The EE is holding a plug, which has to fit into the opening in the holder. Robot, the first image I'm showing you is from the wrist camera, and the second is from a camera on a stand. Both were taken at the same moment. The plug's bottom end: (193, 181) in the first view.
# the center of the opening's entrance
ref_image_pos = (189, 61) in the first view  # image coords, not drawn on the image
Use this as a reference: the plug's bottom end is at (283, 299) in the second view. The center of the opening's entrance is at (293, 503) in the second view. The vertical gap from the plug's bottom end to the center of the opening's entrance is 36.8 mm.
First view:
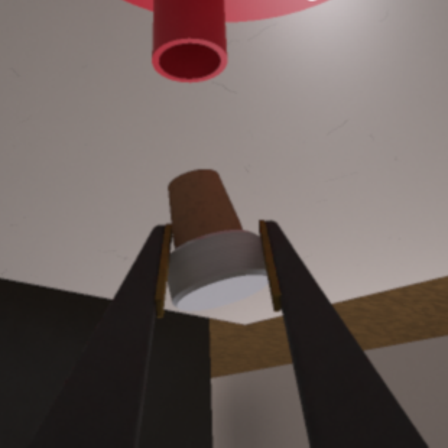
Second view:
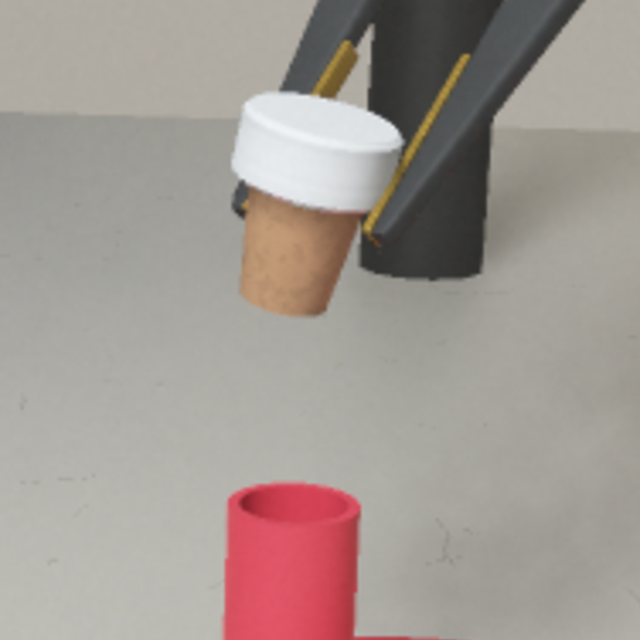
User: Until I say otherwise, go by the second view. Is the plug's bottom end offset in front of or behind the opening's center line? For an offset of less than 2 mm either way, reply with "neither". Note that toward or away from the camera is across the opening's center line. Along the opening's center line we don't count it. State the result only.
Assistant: in front
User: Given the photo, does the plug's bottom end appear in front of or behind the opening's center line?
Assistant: in front
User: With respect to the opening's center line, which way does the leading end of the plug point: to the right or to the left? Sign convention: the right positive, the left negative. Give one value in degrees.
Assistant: -10
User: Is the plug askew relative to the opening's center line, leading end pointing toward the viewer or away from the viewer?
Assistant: away
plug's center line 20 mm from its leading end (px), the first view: (211, 250)
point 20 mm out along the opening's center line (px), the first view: (190, 119)
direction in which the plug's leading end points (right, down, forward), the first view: [-0.27, -0.82, 0.51]
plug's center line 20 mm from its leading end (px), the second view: (309, 185)
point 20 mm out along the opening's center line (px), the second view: (298, 391)
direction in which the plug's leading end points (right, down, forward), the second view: [-0.22, 0.91, 0.34]
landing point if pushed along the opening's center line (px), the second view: (275, 511)
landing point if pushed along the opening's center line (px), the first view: (191, 71)
